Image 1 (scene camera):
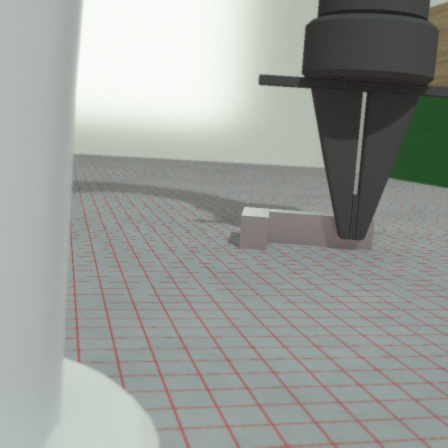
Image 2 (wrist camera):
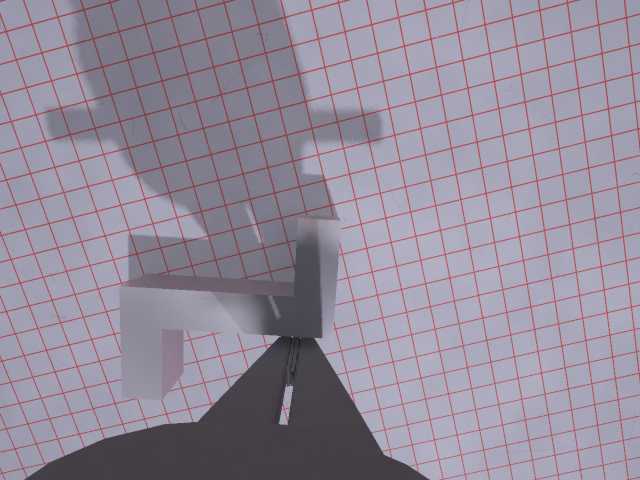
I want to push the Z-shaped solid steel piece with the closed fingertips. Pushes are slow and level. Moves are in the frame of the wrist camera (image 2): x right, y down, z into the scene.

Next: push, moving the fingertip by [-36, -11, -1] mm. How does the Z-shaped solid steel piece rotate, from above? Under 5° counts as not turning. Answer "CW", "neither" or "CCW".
neither

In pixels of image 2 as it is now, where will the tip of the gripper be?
[214, 317]
